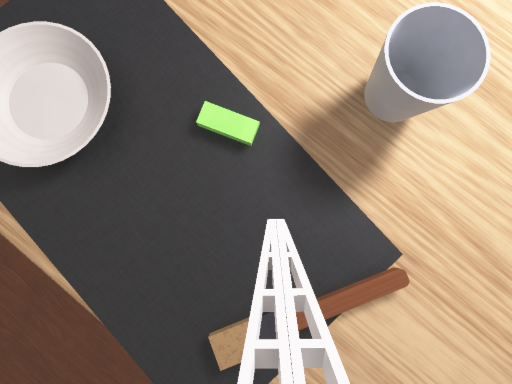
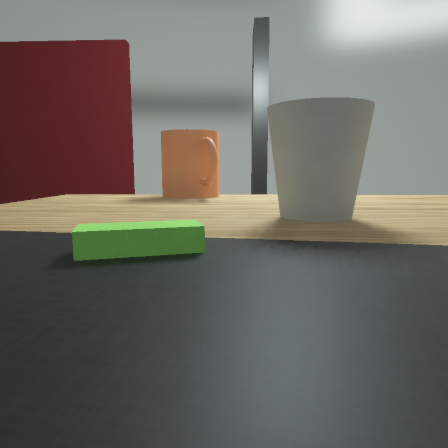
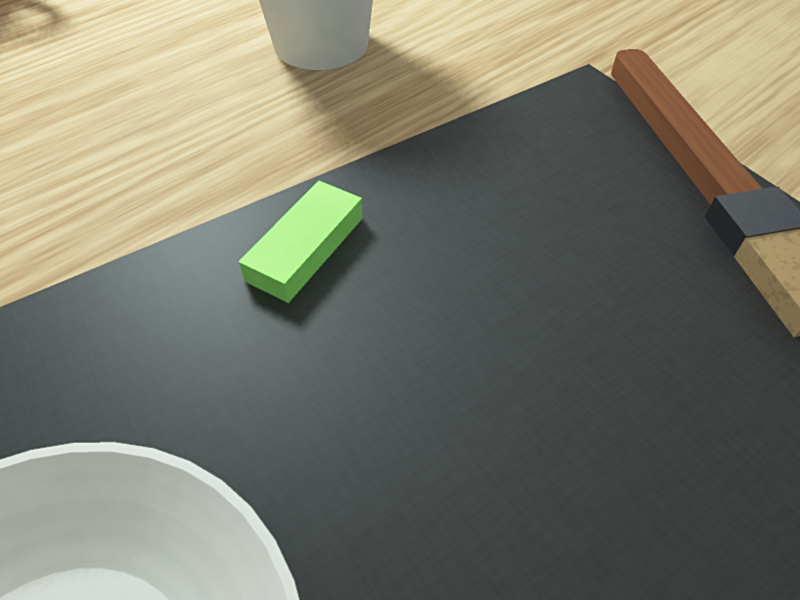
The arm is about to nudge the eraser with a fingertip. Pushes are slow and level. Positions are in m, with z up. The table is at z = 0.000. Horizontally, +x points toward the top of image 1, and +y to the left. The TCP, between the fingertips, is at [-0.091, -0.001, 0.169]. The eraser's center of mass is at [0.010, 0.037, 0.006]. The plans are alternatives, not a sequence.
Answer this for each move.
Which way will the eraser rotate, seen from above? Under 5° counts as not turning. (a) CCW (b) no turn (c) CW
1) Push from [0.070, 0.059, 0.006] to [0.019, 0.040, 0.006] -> a
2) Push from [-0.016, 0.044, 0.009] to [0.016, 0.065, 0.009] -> c
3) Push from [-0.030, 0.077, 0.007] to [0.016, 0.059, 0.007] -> c
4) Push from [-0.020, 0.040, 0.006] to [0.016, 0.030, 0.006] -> a
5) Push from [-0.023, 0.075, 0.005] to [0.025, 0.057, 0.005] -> c
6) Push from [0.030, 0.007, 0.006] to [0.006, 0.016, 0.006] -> c
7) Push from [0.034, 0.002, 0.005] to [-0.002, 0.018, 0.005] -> c
